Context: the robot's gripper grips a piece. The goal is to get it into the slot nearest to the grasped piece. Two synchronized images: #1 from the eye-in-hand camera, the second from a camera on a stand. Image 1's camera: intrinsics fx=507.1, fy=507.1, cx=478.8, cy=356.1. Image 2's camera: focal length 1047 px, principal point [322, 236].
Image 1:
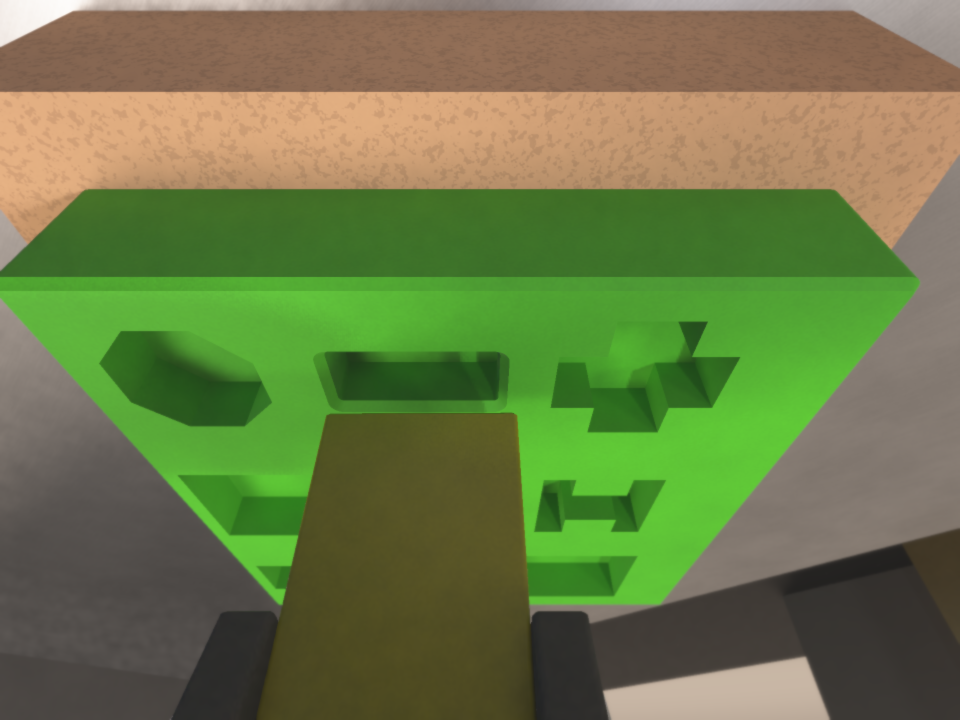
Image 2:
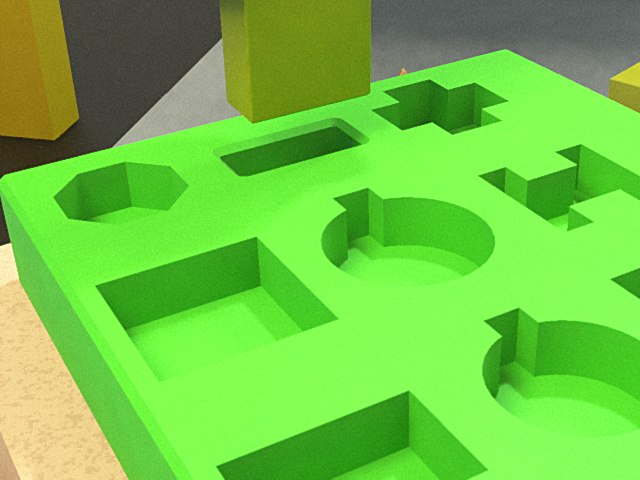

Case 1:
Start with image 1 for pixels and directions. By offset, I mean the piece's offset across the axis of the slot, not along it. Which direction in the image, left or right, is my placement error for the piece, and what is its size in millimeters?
Right, 3 mm

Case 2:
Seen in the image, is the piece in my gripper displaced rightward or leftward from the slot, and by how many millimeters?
Rightward, 3 mm

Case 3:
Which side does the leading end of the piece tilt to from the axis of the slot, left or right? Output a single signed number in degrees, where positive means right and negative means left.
-0.5

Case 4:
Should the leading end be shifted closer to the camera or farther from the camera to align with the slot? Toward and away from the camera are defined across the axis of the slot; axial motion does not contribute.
farther

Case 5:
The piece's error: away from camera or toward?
Toward the camera.

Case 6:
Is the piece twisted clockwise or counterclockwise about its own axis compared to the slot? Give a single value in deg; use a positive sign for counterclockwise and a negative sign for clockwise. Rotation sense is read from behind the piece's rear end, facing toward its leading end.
0.0
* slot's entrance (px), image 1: [414, 383]
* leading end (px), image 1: [425, 433]
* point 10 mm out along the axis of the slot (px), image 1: [410, 419]
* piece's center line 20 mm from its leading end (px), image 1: [418, 524]
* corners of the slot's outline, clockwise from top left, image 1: [321, 357], [500, 357], [498, 407], [337, 407]
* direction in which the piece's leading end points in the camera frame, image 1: [0.00, -0.76, 0.65]
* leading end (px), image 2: [299, 99]
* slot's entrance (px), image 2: [291, 145]
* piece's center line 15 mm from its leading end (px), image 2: [297, 50]
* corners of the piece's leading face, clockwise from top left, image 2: [229, 103], [341, 76], [368, 94], [252, 123]
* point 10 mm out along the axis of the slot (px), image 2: [289, 114]
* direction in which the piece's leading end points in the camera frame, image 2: [0.02, 0.85, 0.53]
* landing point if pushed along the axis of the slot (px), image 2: [301, 142]
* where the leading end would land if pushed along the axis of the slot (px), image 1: [429, 383]
